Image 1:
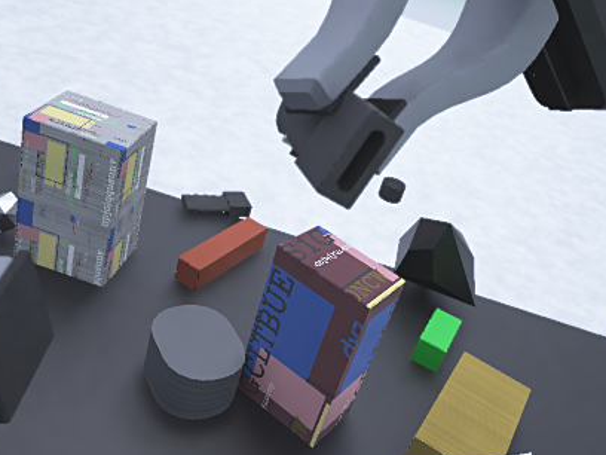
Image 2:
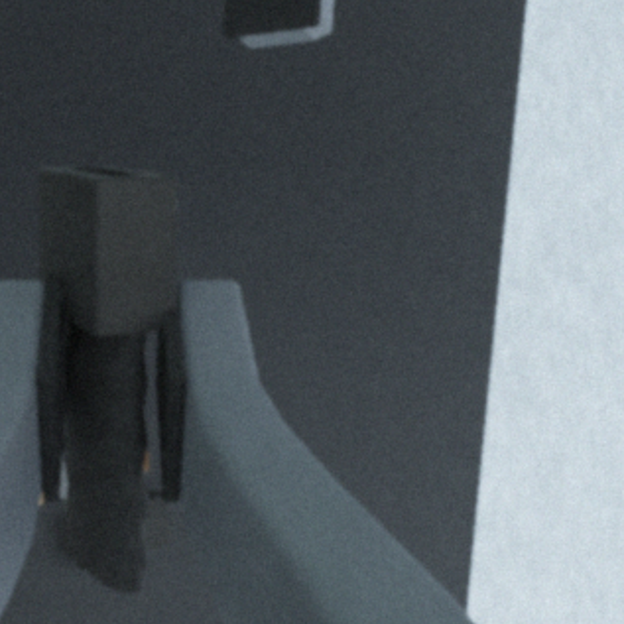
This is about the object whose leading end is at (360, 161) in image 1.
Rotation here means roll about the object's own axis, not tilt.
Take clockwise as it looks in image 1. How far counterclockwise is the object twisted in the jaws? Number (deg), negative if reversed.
21

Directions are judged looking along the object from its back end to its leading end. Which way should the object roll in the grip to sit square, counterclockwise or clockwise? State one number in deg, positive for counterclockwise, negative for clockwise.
21

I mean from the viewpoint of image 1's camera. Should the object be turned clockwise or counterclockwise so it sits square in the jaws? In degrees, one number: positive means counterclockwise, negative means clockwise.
-21
